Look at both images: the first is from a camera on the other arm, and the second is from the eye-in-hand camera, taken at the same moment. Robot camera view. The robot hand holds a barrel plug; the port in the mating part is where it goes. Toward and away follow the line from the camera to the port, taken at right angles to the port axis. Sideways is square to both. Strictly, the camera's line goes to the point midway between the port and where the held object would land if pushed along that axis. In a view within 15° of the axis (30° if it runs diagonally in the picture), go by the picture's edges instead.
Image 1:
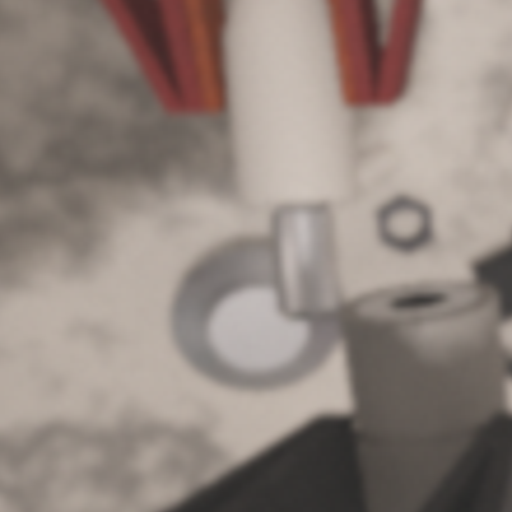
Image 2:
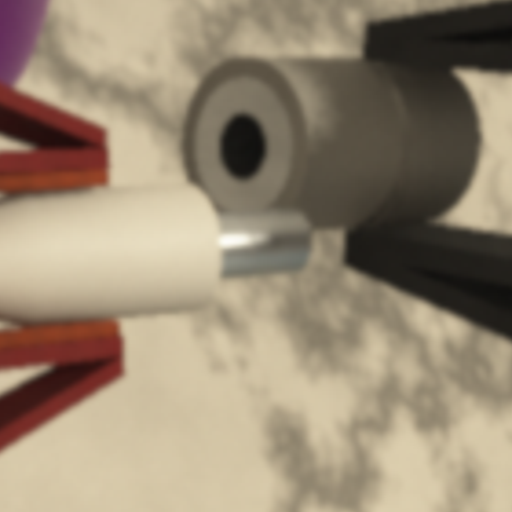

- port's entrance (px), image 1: (418,301)
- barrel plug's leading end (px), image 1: (310,318)
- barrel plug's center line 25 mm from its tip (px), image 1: (288,54)
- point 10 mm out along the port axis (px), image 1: (405,206)
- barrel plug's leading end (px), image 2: (300,240)
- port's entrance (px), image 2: (243,146)
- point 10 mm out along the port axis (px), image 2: (157,149)
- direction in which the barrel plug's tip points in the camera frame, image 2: [0.88, -0.11, 0.46]
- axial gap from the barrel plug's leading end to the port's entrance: 0.0010 m
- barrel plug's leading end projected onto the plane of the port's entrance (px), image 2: (308,240)
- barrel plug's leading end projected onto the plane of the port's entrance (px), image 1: (312,328)

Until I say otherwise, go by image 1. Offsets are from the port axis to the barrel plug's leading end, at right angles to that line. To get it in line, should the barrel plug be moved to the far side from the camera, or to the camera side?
To the far side from the camera, 4.7 mm.

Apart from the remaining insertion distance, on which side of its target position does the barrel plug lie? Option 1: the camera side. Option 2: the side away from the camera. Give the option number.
1

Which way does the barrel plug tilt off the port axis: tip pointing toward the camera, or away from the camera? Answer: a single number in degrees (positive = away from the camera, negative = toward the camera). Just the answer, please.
-12

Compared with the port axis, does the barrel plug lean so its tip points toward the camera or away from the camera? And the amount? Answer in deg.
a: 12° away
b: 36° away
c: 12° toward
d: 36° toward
c

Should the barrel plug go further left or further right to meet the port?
right

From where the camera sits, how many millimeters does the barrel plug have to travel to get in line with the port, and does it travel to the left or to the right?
9.9 mm, to the right

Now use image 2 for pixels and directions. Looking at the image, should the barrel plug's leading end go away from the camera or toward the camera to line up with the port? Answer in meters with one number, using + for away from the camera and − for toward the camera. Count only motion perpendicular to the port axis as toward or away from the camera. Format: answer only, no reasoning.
+0.0073
